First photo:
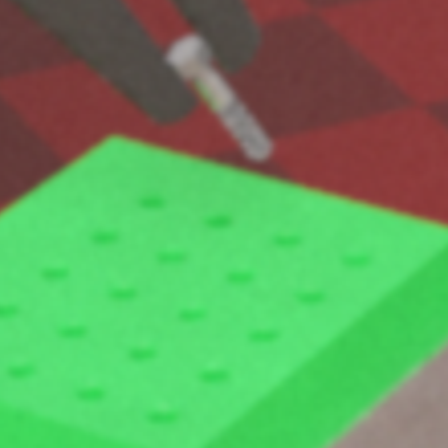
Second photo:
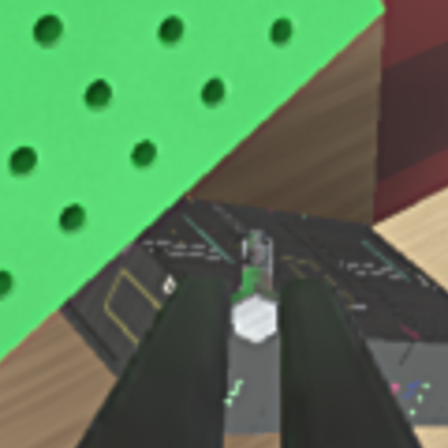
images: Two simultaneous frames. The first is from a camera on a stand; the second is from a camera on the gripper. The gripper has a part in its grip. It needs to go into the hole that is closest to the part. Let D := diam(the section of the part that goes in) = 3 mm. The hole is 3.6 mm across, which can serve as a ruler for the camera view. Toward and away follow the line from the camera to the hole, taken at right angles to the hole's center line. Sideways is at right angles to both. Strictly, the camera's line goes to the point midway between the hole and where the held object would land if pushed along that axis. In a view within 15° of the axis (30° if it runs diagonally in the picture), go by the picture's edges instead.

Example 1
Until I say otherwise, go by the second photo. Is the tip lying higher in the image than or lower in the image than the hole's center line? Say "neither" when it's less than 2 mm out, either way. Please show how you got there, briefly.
Tip at (257, 242), hole at (145, 154)
Gap along the axis ≈ 25.8 mm
Pushed straight in, it lands at (148, 149)
Its miss has a component of 5.5 px up in the image
Scale that way ≈ 8.12 px/mm
Offset = 5.5 / 8.12 = 0.7 mm
Answer: neither
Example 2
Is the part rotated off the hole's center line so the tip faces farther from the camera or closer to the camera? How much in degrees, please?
28° farther
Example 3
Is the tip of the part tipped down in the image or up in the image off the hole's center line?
Up
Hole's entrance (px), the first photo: (263, 333)
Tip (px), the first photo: (262, 151)
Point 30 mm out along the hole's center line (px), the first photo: (261, 124)
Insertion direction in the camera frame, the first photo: [0.05, 0.81, 0.59]
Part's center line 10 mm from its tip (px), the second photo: (256, 282)
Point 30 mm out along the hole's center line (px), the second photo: (274, 265)
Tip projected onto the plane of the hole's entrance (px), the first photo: (263, 331)
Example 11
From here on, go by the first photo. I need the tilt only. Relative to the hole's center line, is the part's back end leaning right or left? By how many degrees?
32° left
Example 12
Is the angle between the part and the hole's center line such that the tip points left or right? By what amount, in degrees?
32° right
